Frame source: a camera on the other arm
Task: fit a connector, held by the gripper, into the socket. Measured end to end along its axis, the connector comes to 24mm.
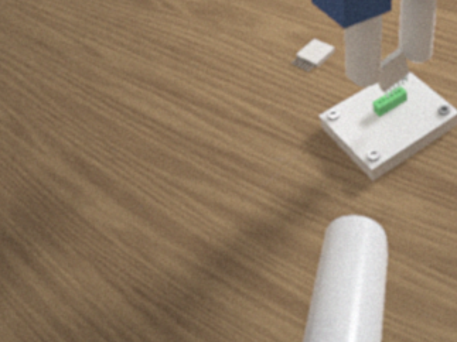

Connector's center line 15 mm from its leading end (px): (391, 71)
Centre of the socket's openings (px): (389, 96)
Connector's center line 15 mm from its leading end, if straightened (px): (396, 66)
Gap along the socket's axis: 8.4 mm
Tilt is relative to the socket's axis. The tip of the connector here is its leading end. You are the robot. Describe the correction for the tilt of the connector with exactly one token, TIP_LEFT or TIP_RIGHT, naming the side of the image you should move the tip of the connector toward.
TIP_LEFT
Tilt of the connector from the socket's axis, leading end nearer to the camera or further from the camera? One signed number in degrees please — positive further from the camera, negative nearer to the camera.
9
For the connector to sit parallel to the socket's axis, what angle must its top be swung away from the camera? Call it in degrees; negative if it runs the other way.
9
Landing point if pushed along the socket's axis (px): (398, 100)
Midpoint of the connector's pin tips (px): (397, 89)
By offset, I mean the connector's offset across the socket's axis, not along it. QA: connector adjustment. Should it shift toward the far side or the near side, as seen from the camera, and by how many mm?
Far side, 3.4 mm
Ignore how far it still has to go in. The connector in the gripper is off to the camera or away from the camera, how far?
To the camera, 3.4 mm.
